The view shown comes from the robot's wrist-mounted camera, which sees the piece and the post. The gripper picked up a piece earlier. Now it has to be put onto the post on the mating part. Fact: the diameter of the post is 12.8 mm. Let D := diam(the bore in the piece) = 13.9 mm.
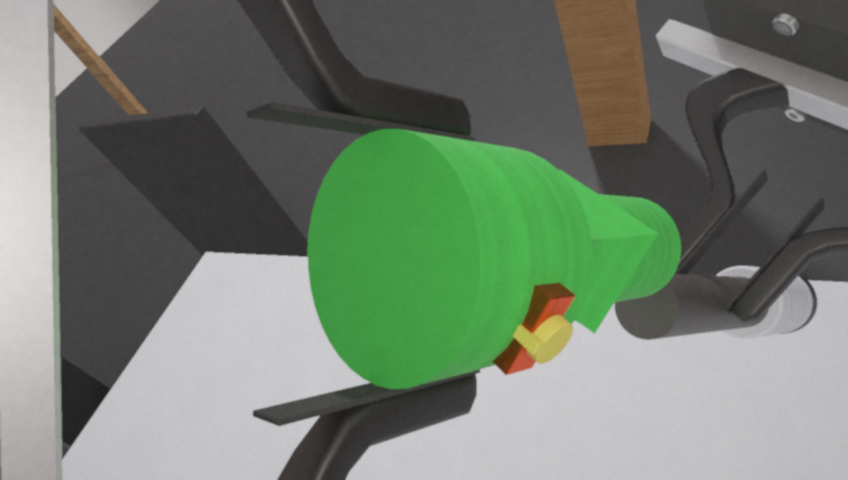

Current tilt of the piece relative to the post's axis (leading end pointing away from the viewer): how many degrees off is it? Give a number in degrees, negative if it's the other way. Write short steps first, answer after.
Leading end at (630, 247)
50 mm back along its center line: (447, 255)
If it were straight, that would be at (439, 228)
The difference has a component of 7.7 px toward the viewer
At about 5.65 px/mm, that's 7.7 / 5.65 = 1.4 mm
Its tail end leans asin(1.4 / 50) = 2° that way, so its leading end points away from the viewer
So: 2

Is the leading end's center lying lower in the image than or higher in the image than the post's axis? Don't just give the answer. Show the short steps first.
Leading end at (630, 247), post at (645, 306)
Gap along the axis ≈ 6.5 mm
Pushed straight on, it lands at (647, 249)
Its miss has a component of 56.9 px toward the top of the picture
Scale that way ≈ 5.21 px/mm
Offset = 56.9 / 5.21 = 10.9 mm
So: Higher

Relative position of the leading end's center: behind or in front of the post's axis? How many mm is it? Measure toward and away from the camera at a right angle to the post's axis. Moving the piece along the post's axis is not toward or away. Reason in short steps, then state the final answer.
Leading end at (630, 247), post at (645, 306)
Gap along the axis ≈ 6.5 mm
Pushed straight on, it lands at (647, 249)
Its miss has a component of 1.4 px toward the viewer
Scale that way ≈ 5.0 px/mm
Offset = 1.4 / 5.0 = 0.3 mm
So: In front, 0.3 mm

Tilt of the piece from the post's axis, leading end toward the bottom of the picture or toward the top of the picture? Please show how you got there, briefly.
Leading end at (630, 247)
50 mm back along its center line: (447, 255)
If it were straight, that would be at (439, 228)
The difference has a component of 27.5 px toward the bottom of the picture
At about 7.93 px/mm, that's 27.5 / 7.93 = 3.5 mm
Its tail end leans asin(3.5 / 50) = 4° that way, so its leading end points toward the top of the picture
So: Up
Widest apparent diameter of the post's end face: 68 px
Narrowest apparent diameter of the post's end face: 63 px
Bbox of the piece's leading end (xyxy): [585, 197, 681, 297]
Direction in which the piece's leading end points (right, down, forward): [0.71, -0.01, 0.71]
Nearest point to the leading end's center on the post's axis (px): (628, 306)
